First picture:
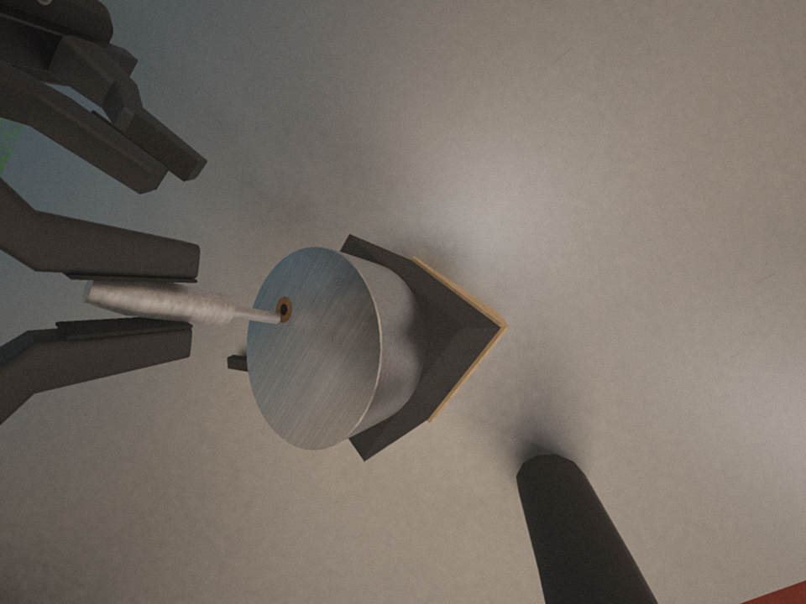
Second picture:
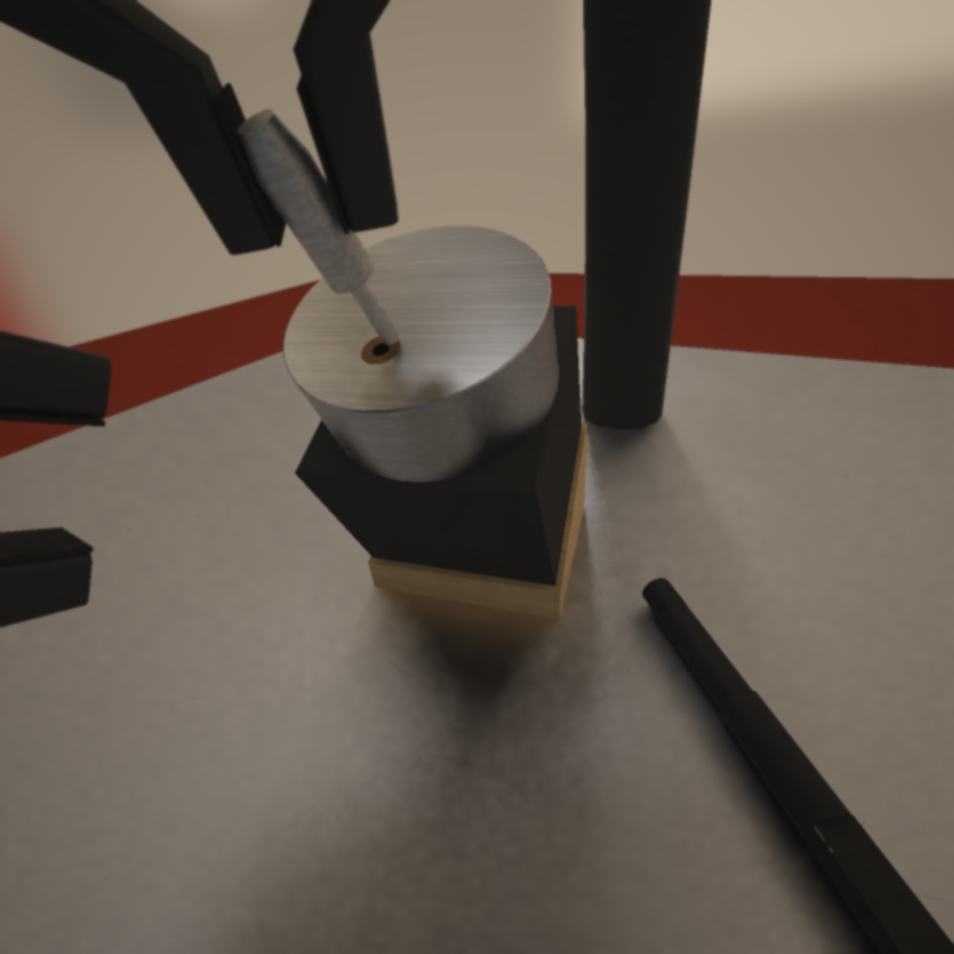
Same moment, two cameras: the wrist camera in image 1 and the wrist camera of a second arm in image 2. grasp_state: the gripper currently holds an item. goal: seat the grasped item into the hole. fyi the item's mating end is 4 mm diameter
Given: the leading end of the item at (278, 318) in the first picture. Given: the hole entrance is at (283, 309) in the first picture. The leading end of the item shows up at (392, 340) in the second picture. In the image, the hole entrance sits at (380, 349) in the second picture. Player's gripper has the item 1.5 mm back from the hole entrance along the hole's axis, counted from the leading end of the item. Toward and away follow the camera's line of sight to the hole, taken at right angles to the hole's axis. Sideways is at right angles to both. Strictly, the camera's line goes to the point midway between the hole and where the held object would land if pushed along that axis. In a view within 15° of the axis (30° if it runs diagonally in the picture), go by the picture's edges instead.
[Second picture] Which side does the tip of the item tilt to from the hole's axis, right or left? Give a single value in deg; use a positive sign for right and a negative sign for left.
+7
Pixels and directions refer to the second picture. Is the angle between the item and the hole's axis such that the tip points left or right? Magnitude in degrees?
Right, 7°
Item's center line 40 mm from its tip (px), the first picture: (130, 295)
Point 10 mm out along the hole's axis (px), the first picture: (257, 308)
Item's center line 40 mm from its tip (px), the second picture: (283, 166)
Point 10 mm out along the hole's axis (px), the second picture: (364, 315)
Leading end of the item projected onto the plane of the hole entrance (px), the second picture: (394, 345)
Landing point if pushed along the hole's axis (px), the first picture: (282, 318)
